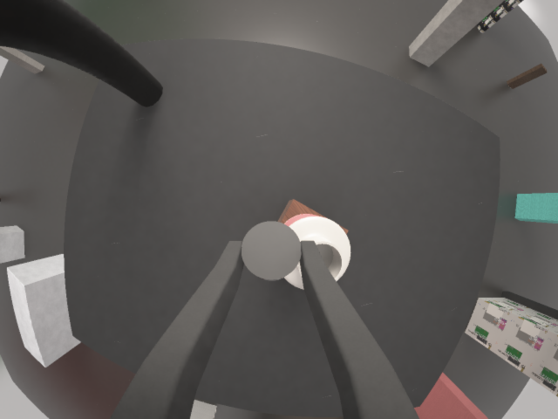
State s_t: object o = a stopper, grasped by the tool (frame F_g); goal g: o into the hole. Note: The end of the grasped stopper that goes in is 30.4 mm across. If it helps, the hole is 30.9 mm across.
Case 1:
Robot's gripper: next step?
Tilt the stopper's rear end 24 degrees toward the bottom of the picture, pivoting on its leading end. Shift the stopper 36 mm to the right and 9 mm toward the bottom of the picture. Then guide it straight in.
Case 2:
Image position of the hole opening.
x=321, y=264
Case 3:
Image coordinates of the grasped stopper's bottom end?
x=271, y=258
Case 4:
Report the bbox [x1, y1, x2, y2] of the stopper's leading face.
[249, 237, 294, 280]
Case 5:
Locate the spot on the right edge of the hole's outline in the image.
x=341, y=263
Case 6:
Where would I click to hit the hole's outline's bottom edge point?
x=320, y=284
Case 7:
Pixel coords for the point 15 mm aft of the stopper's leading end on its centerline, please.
x=271, y=253
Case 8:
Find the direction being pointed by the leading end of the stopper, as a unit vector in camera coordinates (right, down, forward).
[-0.02, 0.39, 0.92]
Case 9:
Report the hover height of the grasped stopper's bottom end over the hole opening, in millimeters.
16
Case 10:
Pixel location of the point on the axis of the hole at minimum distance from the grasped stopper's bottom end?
x=326, y=270
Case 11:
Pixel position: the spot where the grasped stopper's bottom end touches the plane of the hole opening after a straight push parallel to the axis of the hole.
x=272, y=253
